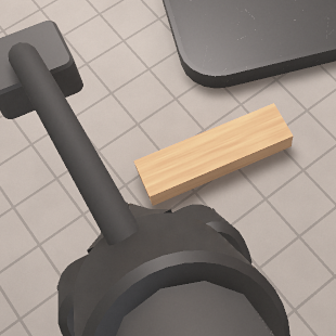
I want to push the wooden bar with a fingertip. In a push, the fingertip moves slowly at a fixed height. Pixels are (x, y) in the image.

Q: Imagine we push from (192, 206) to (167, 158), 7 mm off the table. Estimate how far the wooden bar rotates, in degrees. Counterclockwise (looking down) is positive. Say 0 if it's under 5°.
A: -27
